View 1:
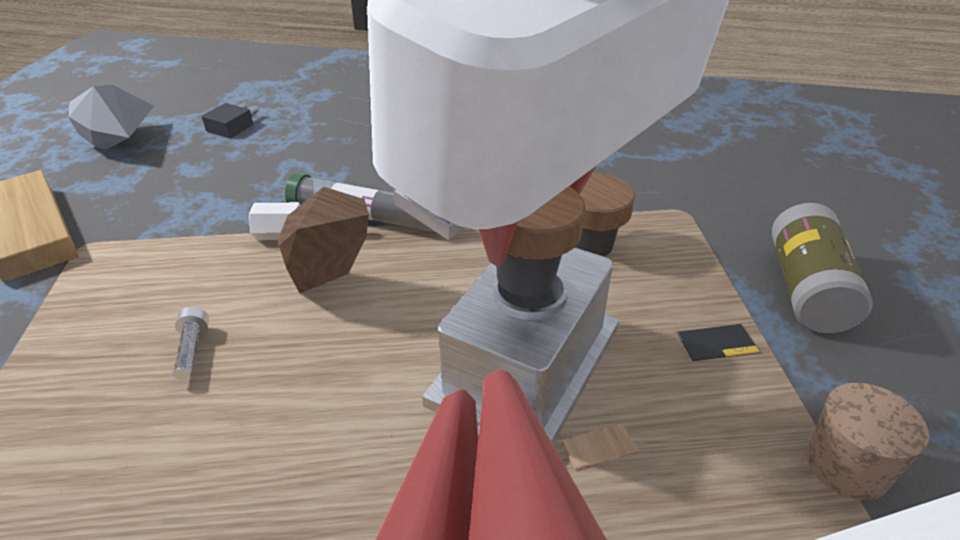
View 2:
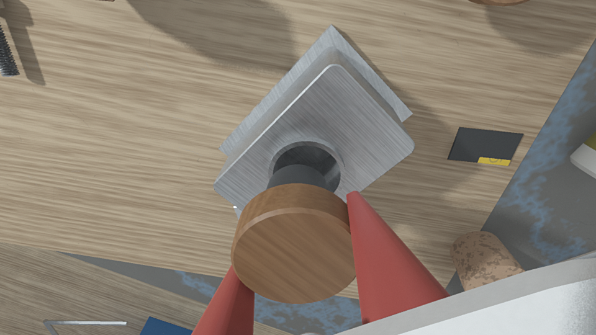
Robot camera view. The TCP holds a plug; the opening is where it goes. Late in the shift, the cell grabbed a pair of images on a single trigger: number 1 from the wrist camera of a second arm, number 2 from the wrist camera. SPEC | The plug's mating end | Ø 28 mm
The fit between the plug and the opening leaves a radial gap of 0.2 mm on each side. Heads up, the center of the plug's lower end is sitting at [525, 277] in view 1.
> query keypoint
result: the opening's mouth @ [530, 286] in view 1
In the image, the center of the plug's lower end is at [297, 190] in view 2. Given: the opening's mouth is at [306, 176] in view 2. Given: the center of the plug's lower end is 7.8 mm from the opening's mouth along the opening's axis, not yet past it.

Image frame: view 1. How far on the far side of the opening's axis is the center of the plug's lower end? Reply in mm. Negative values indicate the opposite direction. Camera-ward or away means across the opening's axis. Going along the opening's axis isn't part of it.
-3.3

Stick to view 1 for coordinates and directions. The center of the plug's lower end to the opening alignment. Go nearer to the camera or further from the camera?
further

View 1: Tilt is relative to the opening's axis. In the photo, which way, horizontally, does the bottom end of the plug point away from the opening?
Left

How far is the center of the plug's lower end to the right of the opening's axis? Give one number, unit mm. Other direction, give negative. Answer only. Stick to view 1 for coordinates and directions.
-2.3
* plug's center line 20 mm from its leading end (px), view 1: [530, 238]
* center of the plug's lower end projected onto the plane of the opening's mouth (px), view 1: [524, 291]
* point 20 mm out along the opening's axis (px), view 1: [532, 249]
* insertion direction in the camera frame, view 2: [0.06, -0.50, 0.87]
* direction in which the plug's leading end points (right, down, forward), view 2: [0.01, -0.49, 0.87]

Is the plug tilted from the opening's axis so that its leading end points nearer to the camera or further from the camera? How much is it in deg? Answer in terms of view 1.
nearer, 1 deg

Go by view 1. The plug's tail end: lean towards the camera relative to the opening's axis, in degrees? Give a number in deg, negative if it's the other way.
-1
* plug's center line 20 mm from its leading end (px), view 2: [297, 223]
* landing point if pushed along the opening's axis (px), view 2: [298, 180]

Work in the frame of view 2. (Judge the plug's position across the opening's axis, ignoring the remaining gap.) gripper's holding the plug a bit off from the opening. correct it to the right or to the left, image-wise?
to the right
